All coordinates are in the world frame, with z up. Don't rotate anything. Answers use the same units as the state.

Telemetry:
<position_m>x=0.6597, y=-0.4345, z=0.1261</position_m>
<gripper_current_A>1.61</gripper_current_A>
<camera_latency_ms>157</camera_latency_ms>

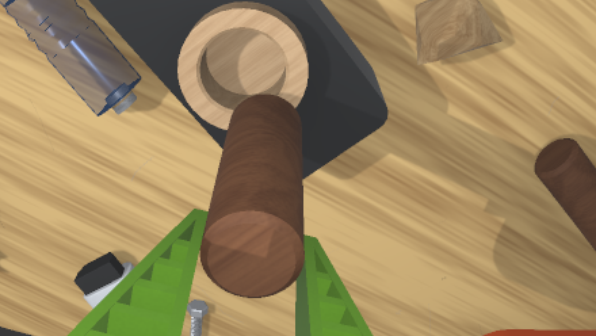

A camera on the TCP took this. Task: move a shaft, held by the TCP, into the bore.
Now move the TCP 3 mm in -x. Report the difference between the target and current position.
x=-0.0030, y=0.0000, z=0.0000
